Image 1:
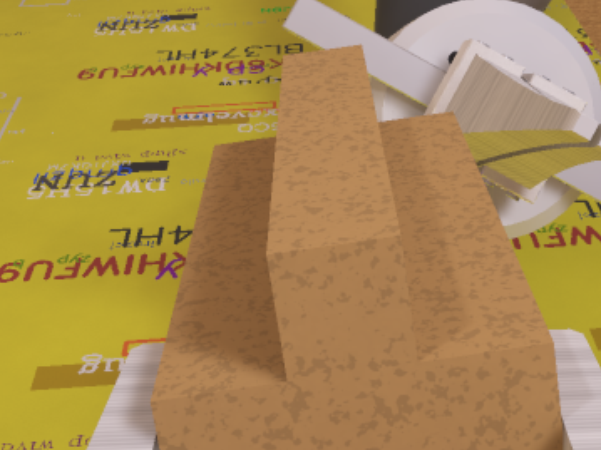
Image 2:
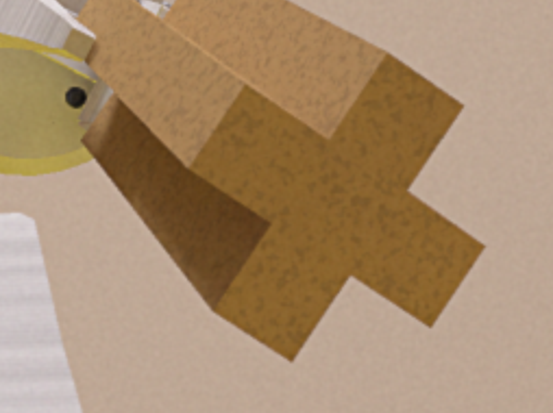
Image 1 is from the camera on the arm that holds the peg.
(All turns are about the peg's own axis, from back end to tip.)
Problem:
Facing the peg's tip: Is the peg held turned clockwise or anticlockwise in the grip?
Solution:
clockwise
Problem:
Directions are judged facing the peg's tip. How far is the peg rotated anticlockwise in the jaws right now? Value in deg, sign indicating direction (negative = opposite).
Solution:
-6
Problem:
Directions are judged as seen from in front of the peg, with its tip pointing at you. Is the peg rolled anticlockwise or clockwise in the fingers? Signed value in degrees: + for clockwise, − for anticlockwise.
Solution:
6
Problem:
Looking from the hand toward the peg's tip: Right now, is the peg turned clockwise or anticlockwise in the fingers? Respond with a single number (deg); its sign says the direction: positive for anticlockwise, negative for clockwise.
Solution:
6
